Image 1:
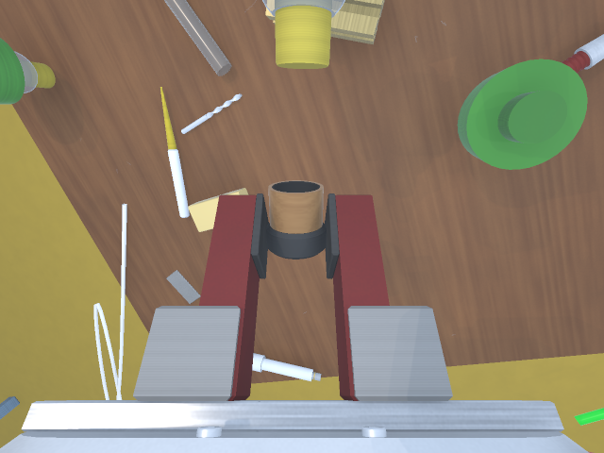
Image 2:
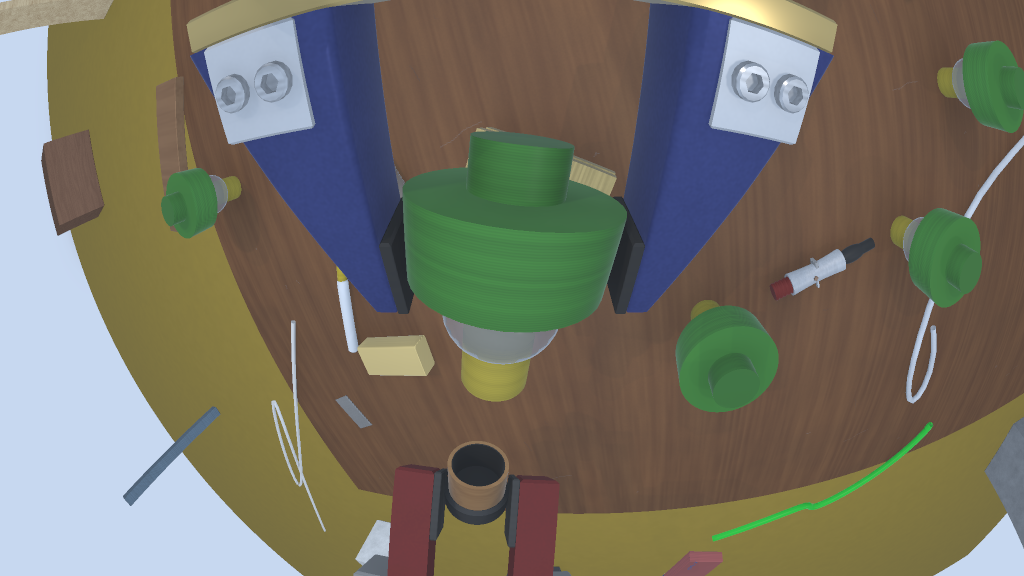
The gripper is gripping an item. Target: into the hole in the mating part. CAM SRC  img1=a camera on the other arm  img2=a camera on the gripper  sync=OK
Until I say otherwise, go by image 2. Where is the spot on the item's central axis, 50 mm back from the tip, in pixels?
(517, 179)
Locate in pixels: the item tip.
(493, 379)
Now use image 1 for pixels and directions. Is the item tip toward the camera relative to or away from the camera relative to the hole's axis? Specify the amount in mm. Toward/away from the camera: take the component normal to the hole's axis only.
Away, 0.2 mm
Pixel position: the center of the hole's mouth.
(296, 186)
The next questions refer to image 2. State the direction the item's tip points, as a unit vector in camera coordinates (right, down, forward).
[-0.11, 0.86, 0.49]
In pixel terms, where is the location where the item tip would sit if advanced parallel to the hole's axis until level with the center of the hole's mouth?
(485, 464)
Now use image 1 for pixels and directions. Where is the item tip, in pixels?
(302, 66)
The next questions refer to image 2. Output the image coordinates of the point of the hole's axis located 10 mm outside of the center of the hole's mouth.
(479, 445)
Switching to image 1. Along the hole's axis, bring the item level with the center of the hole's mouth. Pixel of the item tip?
(302, 186)
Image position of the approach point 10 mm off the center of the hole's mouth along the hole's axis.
(295, 157)
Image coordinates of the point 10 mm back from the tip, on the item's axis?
(303, 27)
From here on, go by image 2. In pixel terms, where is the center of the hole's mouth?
(478, 464)
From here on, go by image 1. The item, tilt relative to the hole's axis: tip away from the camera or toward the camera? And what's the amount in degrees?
Away, 2°
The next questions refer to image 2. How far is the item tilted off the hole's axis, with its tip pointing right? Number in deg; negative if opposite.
-1
